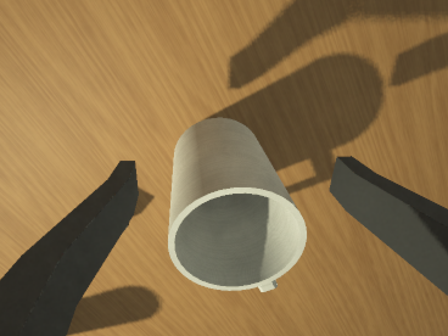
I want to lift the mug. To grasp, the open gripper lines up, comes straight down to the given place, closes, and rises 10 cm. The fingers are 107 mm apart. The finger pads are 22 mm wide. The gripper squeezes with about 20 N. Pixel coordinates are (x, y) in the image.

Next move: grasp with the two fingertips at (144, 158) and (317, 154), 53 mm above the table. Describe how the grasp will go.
It slips out as the fingers close.
